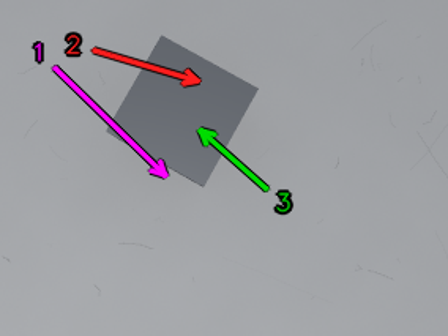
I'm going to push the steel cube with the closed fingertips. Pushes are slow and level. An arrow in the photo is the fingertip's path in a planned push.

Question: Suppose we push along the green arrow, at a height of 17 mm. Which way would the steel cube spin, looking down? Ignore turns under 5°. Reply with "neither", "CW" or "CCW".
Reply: neither
